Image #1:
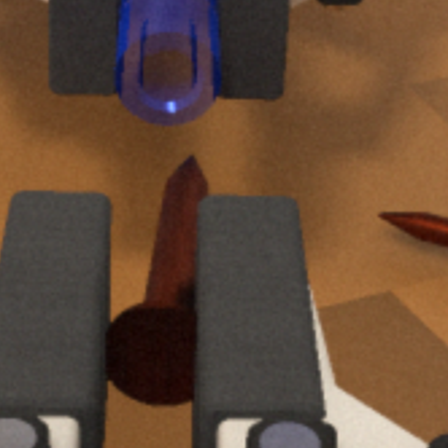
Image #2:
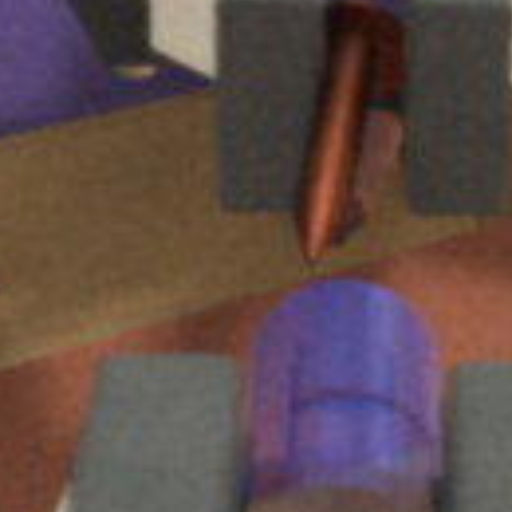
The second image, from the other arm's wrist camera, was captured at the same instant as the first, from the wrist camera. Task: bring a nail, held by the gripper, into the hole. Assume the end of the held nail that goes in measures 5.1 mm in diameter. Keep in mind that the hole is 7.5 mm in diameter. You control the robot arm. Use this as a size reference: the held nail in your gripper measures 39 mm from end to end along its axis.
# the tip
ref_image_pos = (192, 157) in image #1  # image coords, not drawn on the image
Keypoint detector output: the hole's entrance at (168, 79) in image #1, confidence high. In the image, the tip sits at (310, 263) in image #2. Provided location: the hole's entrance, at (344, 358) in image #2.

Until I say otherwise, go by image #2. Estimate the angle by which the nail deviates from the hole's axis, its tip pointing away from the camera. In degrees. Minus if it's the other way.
3
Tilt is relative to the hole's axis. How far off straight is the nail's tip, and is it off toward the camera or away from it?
3°, away from the camera
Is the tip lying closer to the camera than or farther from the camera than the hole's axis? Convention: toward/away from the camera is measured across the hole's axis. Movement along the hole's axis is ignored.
Farther
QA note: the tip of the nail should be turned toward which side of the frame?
Right
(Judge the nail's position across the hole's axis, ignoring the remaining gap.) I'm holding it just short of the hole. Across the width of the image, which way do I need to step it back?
To the right.
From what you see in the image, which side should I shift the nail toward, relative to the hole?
The right
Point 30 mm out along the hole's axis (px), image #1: (166, 208)
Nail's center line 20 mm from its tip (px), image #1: (178, 246)
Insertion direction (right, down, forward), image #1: [-0.03, -0.42, 0.91]
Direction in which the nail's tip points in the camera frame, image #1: [0.05, -0.38, 0.93]
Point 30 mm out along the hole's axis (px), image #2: (348, 174)
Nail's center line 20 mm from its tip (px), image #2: (334, 145)
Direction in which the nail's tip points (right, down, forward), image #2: [-0.08, 0.46, -0.88]
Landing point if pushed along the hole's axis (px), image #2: (304, 373)
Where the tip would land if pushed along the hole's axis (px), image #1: (191, 89)
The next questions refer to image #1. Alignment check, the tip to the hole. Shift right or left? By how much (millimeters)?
2.9 mm left
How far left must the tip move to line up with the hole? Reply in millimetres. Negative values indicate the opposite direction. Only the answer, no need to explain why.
2.9
